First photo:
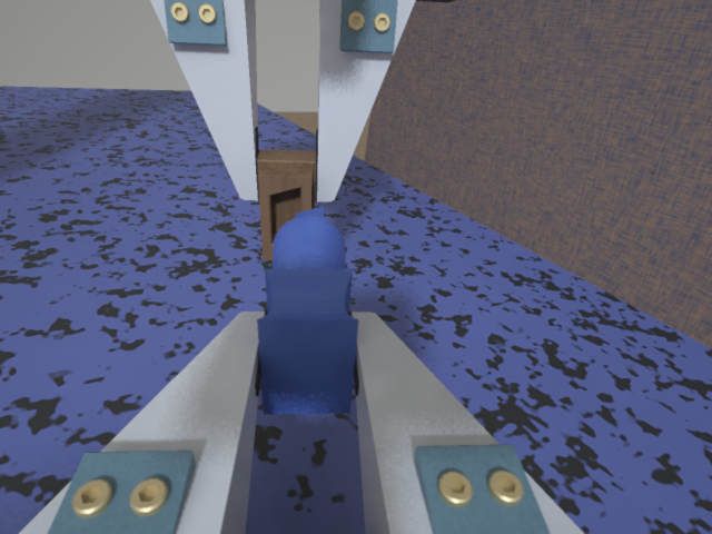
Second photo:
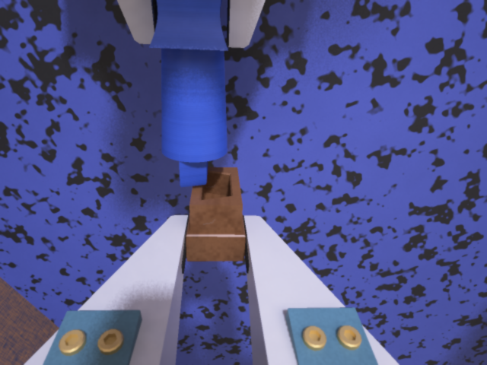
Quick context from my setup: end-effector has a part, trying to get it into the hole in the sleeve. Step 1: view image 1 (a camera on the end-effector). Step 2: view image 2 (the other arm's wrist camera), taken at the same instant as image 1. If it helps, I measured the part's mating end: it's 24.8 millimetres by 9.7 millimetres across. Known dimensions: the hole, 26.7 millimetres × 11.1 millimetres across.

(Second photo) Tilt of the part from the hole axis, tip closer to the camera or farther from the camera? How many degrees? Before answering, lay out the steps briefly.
If it were straight, the part would be seen about 66° from end-on
It's seen about 66° from end-on
Its tail end leans 66 - 66 = 0°
Answer: 0 degrees

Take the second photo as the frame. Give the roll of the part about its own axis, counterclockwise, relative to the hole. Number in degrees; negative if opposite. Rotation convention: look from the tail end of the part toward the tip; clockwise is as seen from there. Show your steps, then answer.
Across its tip, its midline runs from [184, 174] to [206, 175]
Matched to the hole, that would run from [184, 174] to [206, 175]
So it's rolled about 0°
Answer: 0

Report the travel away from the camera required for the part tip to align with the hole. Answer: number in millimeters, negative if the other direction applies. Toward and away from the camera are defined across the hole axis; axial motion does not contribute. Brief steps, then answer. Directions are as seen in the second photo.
The second photo: tip at [195, 174], hole at [216, 183]
The first photo: tip at [309, 234], hole at [286, 221]
Let g be the gap along the axis, d the offset away from the second photo's camera, and s the offset to the right in the second photo
s ≈ -8.5 mm
In the second photo it looks 3.5 mm out along the axis: 0.9 g + 0.43 d + 0.02 s = 3.5
In the first photo it looks 4.0 mm out along the axis: 0.47 g + 0.87 d + 0.13 s = 4.0
Solving: g = 1.7 mm, d = 4.9 mm
Answer: -4.9
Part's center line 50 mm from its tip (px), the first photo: [308, 321]
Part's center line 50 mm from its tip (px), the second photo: [192, 40]
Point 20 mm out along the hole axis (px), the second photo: [217, 135]
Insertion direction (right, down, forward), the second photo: [-0.04, 0.90, 0.43]
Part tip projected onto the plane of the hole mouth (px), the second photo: [195, 178]
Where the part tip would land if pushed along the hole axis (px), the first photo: [309, 232]
